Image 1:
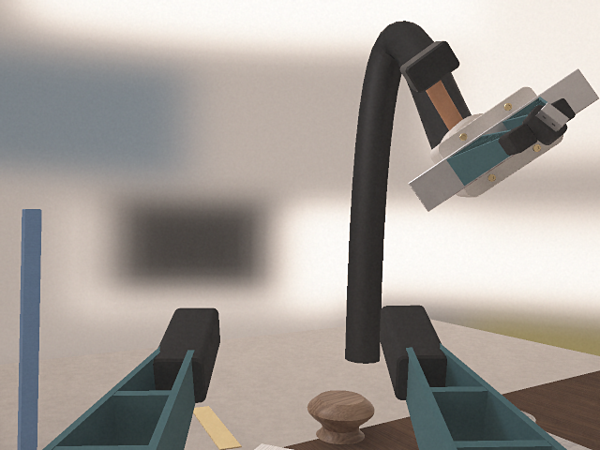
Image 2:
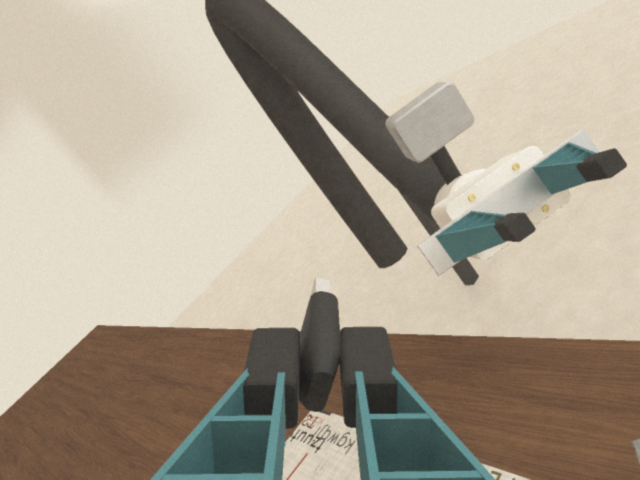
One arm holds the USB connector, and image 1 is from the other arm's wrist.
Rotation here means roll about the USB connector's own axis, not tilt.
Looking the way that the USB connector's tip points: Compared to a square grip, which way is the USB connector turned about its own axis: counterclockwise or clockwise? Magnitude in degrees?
Clockwise, 14°
